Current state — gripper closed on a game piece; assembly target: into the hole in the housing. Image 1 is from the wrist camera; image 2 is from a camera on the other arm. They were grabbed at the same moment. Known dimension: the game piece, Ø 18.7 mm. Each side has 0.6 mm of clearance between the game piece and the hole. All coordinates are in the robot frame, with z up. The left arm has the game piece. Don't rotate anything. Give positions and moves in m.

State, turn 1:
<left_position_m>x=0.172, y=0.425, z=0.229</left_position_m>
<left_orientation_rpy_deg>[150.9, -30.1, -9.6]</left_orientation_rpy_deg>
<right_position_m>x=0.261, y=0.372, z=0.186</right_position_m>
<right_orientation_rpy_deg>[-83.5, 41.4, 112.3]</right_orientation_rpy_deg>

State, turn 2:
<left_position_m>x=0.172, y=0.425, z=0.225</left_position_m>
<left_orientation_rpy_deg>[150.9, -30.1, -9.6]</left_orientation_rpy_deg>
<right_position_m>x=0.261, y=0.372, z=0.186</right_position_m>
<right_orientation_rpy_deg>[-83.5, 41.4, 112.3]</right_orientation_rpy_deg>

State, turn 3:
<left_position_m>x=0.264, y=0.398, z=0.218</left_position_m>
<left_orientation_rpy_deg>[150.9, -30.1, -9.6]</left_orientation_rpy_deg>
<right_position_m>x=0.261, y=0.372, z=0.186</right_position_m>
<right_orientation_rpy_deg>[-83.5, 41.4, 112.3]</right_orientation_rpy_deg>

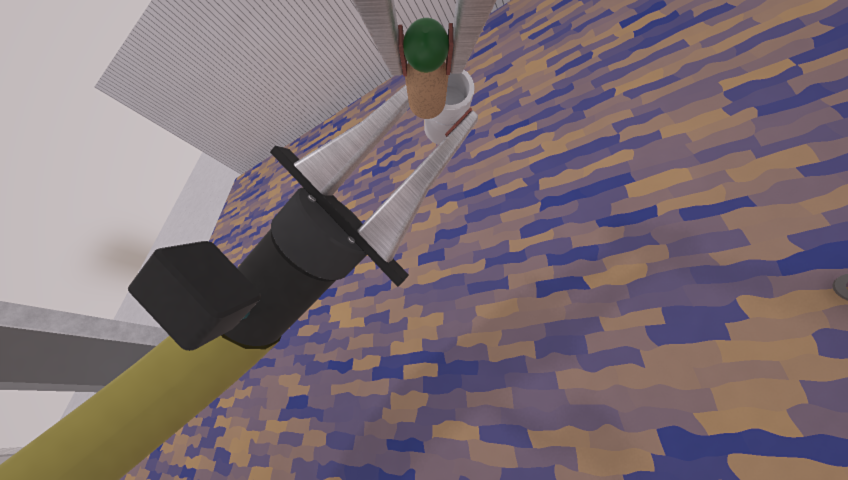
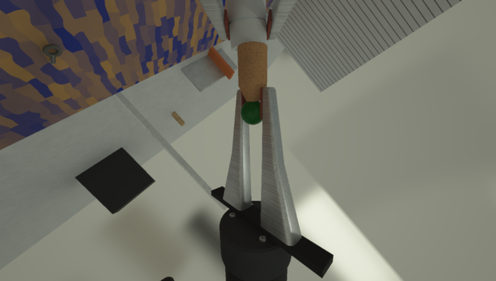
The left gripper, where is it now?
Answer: x=0.264, y=0.398, z=0.218
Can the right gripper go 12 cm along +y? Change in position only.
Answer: x=0.000, y=0.120, z=0.000
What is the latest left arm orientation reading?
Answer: [150.9, -30.1, -9.6]
